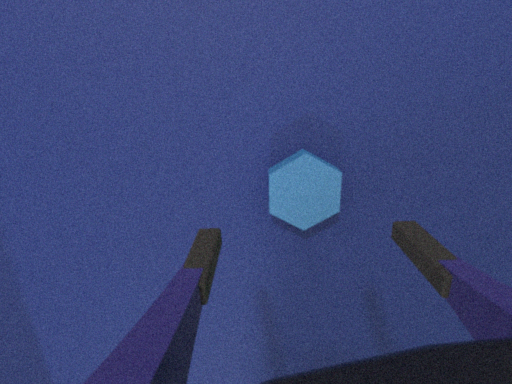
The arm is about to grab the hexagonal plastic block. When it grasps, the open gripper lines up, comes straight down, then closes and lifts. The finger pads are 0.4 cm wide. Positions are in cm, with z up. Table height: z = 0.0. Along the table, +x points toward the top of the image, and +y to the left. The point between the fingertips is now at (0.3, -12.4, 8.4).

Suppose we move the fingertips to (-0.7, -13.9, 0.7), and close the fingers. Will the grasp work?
Yes
